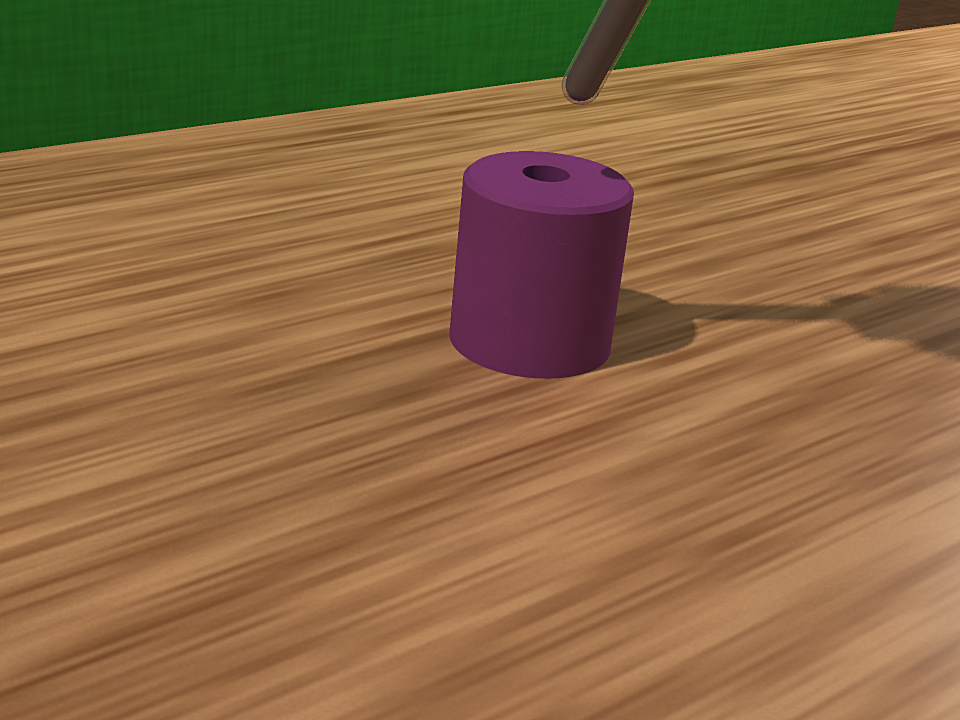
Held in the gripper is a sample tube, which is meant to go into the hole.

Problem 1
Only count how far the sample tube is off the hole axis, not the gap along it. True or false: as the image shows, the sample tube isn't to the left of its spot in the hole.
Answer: True
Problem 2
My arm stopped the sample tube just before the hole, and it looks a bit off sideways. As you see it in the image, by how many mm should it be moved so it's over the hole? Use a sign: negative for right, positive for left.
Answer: +4 mm
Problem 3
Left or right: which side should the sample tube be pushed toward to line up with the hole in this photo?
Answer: left
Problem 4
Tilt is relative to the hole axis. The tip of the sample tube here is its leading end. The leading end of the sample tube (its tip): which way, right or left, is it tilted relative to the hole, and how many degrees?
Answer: Left, 19°
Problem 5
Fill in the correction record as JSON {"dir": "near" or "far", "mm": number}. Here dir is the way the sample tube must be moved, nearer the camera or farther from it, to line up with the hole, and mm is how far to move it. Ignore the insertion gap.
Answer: {"dir": "far", "mm": 3}
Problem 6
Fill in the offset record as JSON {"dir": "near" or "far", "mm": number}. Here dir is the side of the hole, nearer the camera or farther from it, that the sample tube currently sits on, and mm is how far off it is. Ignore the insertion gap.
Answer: {"dir": "near", "mm": 3}
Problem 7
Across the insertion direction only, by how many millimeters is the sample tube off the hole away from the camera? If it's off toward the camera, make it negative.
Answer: -3 mm
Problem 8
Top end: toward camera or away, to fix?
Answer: away
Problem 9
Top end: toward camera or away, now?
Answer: toward
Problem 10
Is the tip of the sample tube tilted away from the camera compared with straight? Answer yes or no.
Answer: yes
